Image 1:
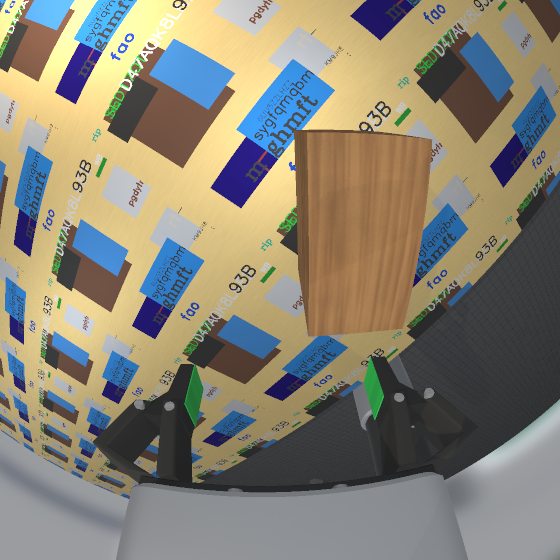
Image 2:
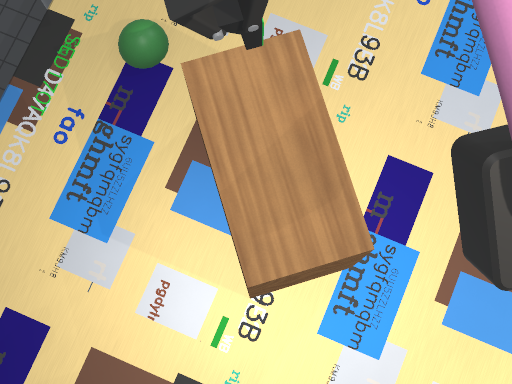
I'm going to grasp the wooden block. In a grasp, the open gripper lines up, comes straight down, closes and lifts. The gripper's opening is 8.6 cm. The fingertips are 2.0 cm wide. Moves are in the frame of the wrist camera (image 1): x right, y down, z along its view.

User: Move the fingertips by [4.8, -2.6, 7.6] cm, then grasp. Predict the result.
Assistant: It's held firmly, and lifts cleanly.
